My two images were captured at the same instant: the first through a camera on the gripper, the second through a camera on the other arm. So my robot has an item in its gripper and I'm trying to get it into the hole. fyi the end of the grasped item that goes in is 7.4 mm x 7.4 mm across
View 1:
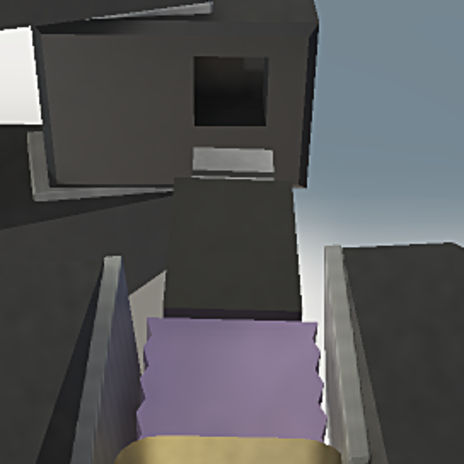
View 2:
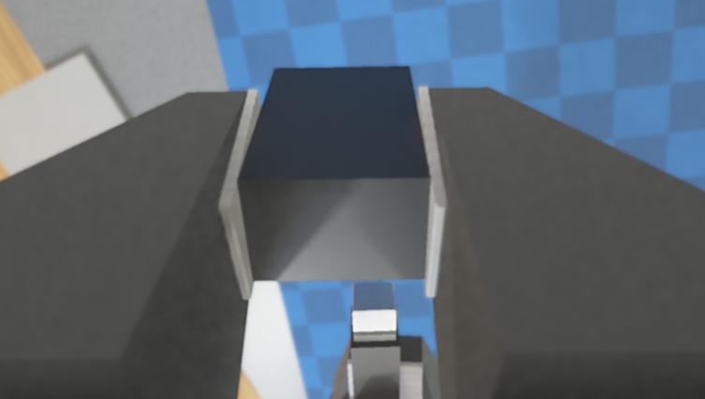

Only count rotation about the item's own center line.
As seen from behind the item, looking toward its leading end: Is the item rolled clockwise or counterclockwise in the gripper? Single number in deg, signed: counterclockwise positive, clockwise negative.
-5
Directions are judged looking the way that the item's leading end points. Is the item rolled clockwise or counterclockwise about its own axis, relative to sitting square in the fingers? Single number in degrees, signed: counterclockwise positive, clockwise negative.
-5
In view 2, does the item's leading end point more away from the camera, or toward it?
toward
